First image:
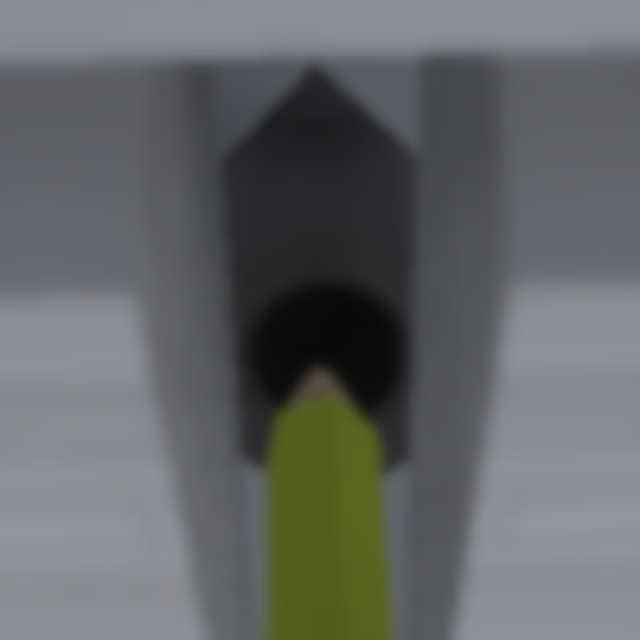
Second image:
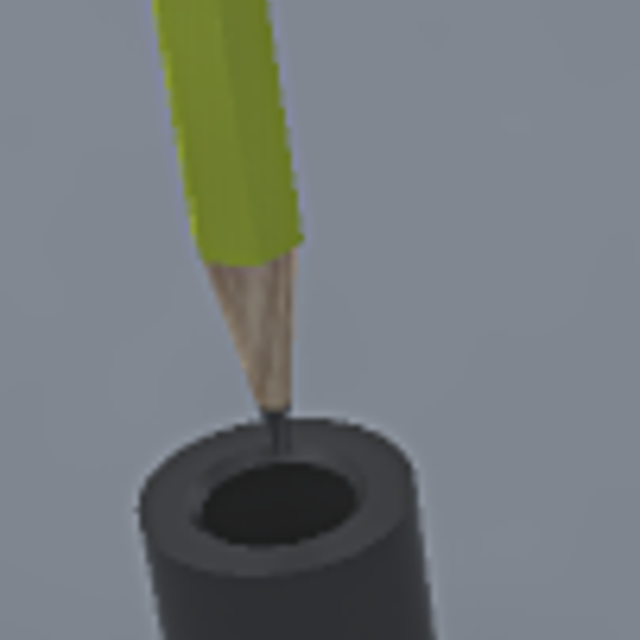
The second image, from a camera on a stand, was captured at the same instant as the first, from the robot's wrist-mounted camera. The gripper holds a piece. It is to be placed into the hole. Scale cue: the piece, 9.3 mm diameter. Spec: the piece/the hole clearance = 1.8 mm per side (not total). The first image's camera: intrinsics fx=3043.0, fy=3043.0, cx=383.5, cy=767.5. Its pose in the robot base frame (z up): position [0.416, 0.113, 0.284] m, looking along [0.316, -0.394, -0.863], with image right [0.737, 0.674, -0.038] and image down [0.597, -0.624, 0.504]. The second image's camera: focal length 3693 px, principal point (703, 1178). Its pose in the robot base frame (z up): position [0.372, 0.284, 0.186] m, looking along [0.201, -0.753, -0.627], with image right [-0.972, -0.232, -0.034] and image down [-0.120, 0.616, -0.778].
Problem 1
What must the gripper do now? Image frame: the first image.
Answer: It's lined up and straight, so slide it straight in.
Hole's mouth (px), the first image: (327, 361)
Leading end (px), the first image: (319, 369)
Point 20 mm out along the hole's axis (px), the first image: (330, 441)
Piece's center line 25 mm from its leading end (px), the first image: (322, 472)
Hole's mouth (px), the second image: (276, 494)
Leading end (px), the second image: (281, 452)
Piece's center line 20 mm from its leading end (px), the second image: (246, 234)
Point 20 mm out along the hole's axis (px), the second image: (242, 280)
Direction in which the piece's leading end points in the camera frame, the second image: [0.06, 0.71, 0.70]
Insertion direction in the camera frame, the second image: [0.06, 0.72, 0.70]
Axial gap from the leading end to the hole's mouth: 4.2 mm
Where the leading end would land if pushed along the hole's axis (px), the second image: (288, 496)
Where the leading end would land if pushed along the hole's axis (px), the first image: (319, 353)
